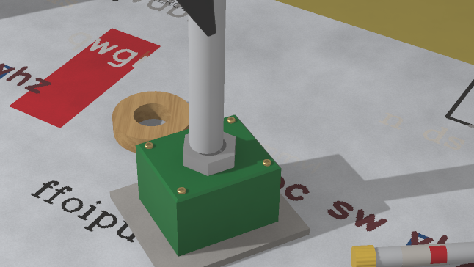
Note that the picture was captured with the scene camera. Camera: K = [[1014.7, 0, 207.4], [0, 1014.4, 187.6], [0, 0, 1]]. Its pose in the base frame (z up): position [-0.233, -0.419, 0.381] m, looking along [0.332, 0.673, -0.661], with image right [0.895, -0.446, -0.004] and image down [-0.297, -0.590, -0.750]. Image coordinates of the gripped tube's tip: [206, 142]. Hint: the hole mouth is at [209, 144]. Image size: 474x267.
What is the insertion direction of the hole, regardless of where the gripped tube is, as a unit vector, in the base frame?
[0.00, 0.00, -1.00]

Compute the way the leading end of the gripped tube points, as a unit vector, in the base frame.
[0.01, 0.04, -1.00]

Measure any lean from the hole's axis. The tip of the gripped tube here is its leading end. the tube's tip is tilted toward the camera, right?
no

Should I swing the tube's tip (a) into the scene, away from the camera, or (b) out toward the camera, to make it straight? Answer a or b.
b

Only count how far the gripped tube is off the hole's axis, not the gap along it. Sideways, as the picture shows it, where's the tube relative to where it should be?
Too far left

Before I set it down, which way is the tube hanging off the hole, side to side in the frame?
Left

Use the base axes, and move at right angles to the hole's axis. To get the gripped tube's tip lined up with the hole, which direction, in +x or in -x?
+x
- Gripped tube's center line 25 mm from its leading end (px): [206, 104]
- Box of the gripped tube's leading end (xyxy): [189, 131, 223, 153]
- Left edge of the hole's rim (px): [192, 144]
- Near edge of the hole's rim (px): [209, 155]
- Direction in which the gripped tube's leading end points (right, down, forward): [0.00, 0.73, 0.69]
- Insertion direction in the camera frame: [0.00, 0.75, 0.66]
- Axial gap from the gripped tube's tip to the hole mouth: 2 mm
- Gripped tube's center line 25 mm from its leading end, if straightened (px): [206, 103]
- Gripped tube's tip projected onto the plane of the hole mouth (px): [206, 145]
